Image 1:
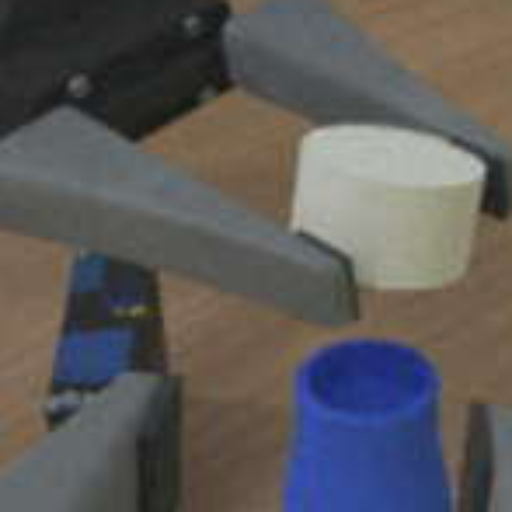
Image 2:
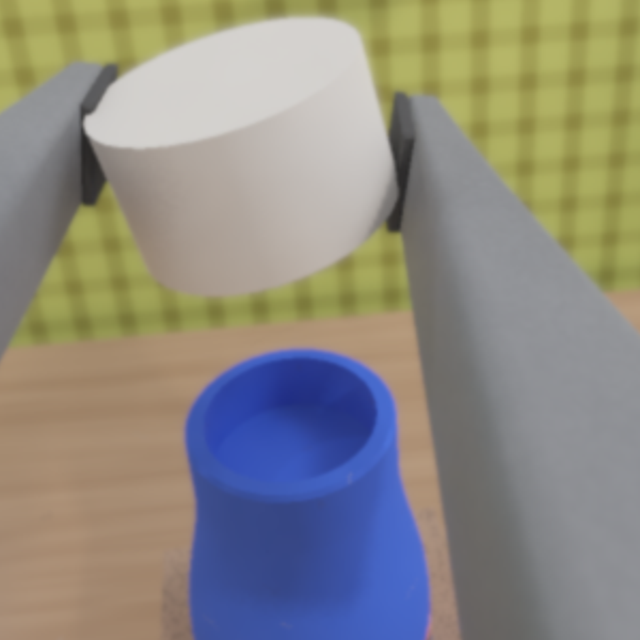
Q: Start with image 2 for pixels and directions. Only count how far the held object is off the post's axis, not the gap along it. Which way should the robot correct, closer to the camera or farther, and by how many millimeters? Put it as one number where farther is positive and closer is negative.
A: -3.2 mm
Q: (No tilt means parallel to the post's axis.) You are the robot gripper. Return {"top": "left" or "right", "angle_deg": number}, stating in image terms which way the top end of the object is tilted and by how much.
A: {"top": "left", "angle_deg": 11.3}
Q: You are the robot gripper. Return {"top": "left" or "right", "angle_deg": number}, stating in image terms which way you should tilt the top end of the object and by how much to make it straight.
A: {"top": "right", "angle_deg": 11.3}
